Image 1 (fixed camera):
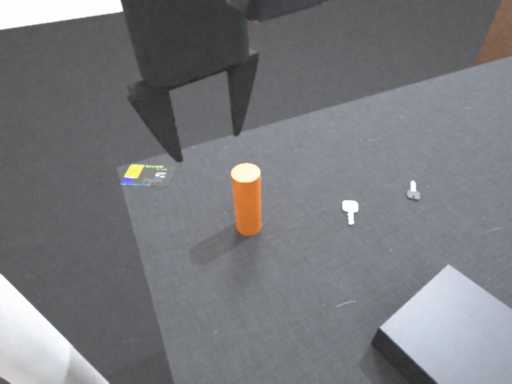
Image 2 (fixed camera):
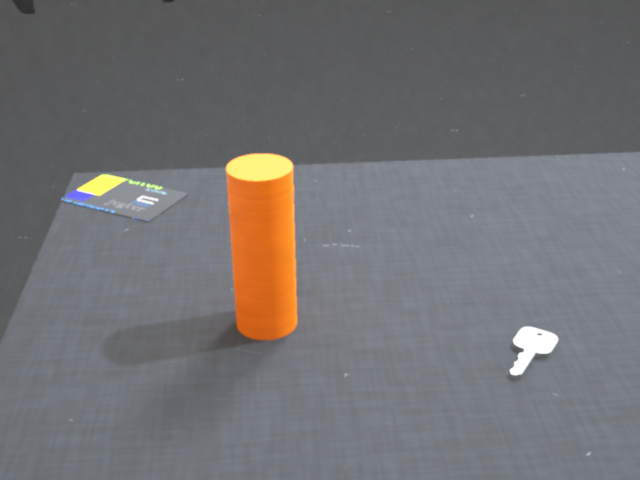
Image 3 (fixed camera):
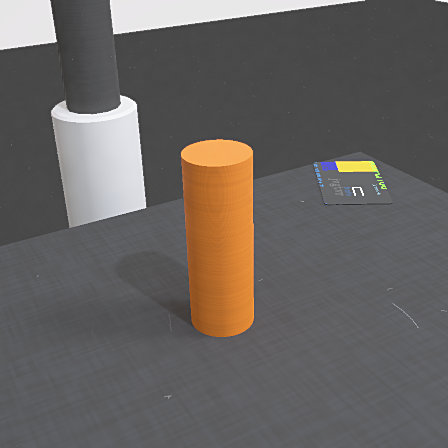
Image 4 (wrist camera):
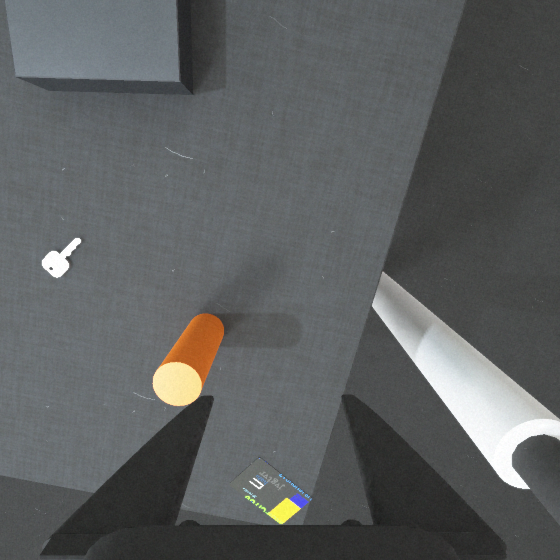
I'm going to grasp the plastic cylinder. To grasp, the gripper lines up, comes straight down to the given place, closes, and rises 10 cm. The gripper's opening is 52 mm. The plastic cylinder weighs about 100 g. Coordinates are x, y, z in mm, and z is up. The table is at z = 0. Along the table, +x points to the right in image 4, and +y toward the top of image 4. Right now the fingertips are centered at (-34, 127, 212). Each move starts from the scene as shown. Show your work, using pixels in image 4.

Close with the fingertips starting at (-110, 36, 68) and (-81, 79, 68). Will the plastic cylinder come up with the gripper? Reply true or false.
Open fingertips: (193, 394) and (224, 349)
Their height above the table: 68 mm
Way in: clear.
The fingers overlap it by 36 mm from their tips.
They meet a corner or a slope.
That's too steep for friction to hold.
Answer: false

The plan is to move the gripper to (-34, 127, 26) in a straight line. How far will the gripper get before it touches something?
Path of the gripper's tip: (277, 398) to (280, 281)
Height above the table: 212 mm to 26 mm
Nothing is in the way.
Answer: All the way

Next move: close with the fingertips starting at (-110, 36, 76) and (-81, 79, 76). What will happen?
Open fingertips: (191, 399) and (222, 353)
Their height above the table: 76 mm
Way in: clear.
The fingers overlap it by 28 mm from their tips.
They meet a corner or a slope.
That's too steep for friction to hold.
Answer: It slips out as the fingers close.

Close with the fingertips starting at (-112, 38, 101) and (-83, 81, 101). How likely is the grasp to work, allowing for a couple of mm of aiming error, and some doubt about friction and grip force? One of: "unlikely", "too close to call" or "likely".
Open fingertips: (181, 415) and (215, 366)
Their height above the table: 101 mm
Way in: clear.
The fingers overlap it by 3 mm from their tips.
They meet a corner or a slope.
That's too steep for friction to hold.
Answer: unlikely
